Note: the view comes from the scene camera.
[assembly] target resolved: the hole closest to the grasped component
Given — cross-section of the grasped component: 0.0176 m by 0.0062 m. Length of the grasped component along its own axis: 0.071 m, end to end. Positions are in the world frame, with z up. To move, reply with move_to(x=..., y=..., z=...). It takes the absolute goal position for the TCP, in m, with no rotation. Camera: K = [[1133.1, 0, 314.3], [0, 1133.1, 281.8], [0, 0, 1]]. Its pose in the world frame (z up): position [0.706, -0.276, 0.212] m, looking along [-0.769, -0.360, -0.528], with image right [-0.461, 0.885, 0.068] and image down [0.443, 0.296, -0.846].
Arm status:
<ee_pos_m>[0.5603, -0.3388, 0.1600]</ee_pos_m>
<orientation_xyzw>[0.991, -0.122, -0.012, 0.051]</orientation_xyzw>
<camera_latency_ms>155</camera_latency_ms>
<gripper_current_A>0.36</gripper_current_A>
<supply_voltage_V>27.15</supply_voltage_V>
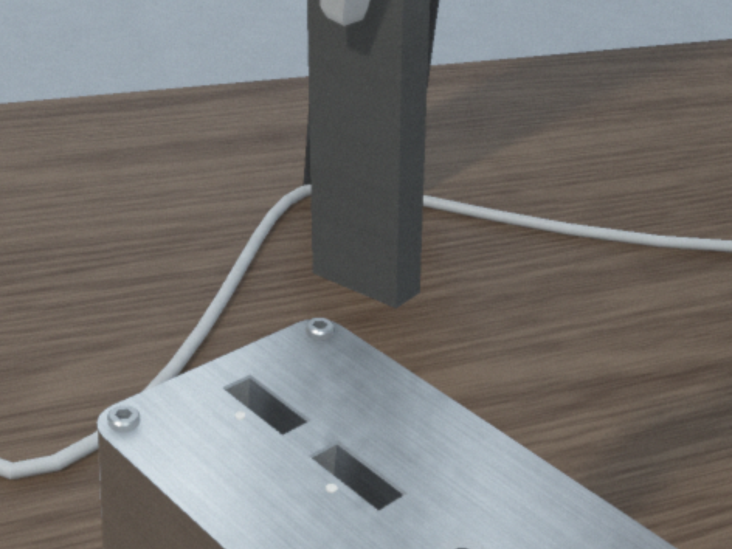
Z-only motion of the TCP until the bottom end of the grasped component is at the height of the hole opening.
move_to(x=0.5603, y=-0.3388, z=0.1169)
